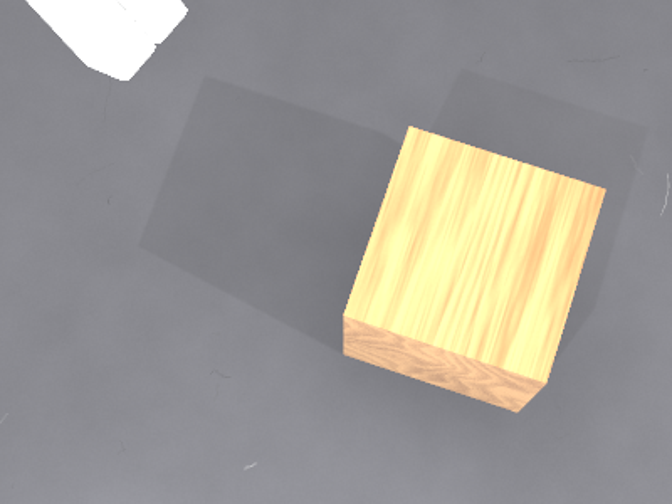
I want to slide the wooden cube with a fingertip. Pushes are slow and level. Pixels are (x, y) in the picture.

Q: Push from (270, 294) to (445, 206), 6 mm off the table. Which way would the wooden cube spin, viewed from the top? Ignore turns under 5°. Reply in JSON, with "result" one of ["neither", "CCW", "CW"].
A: {"result": "CW"}
